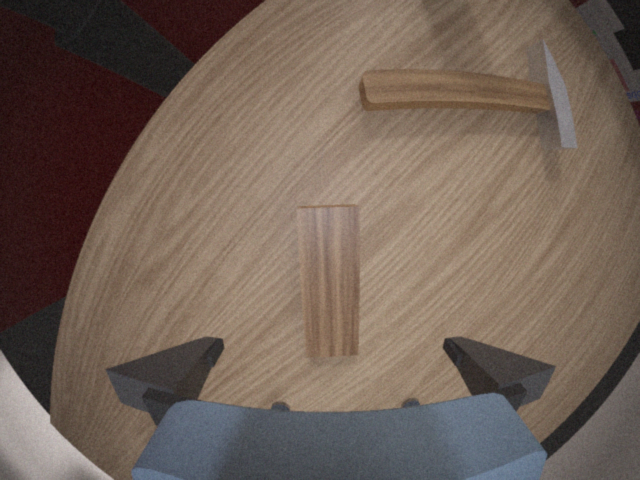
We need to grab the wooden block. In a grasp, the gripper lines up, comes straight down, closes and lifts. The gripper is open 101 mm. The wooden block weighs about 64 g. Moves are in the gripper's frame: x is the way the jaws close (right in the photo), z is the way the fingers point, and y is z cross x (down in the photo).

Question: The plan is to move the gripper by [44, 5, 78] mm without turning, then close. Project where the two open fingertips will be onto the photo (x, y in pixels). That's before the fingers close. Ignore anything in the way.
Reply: [321, 291] and [450, 288]

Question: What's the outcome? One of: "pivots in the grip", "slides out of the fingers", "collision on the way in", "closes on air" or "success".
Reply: collision on the way in
